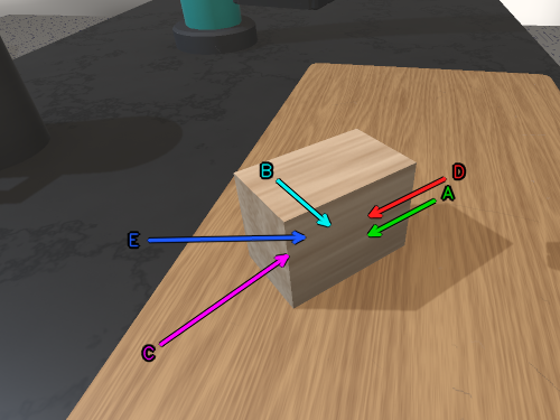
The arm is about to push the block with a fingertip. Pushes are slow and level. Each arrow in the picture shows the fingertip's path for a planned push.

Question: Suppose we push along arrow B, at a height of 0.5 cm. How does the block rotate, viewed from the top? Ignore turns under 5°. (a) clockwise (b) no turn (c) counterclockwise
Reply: a
